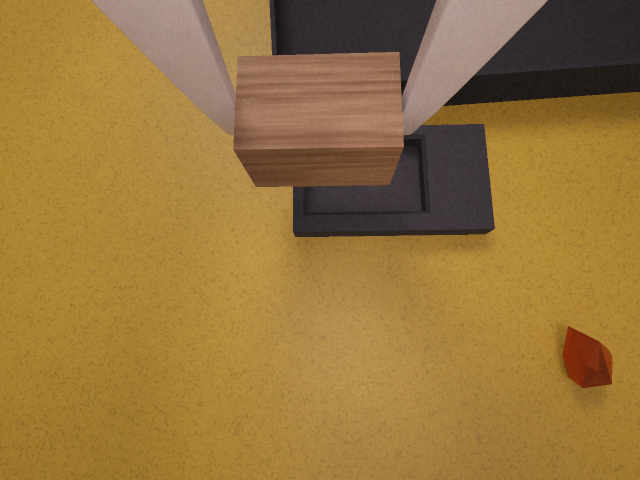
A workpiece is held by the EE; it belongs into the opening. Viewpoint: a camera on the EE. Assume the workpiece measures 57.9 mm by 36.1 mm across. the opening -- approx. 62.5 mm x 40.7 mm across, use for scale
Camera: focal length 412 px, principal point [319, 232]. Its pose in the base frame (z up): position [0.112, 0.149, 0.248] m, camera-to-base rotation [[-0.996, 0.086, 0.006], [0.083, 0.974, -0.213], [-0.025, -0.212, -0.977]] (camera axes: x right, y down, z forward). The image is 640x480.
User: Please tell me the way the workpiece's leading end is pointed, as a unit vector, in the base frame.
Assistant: [-0.02, 0.00, -1.00]
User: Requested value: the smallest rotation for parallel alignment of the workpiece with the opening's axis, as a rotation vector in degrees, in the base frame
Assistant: [0, -1, 0]
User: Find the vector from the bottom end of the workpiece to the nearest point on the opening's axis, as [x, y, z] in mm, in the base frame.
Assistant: [-22.5, 0.3, 0.0]
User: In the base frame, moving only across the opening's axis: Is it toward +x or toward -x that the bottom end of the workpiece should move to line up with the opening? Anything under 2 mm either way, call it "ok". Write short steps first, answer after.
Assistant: Move to the right ≈ 22.1 mm, along [-0.98, 0.19, 0.00]
Move away from the viewer ≈ 4.0 mm, along [-0.19, -0.98, 0.00]
x: 22.1 × -0.98 + 4.0 × -0.19 = -22.4 mm
So: -x
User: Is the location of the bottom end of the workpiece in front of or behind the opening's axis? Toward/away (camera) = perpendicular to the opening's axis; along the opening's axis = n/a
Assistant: In front
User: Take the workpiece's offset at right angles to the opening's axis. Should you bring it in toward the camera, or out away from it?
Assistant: Out away from it
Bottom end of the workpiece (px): [322, 147]
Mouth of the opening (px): [365, 173]
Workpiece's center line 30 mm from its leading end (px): [319, 113]
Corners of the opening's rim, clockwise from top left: [306, 139], [422, 137], [426, 209], [307, 211]
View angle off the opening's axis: 21°
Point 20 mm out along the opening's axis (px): [368, 159]
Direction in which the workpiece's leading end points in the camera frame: [0.04, 0.21, 0.98]
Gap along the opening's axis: 38.5 mm
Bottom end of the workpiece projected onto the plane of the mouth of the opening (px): [323, 177]
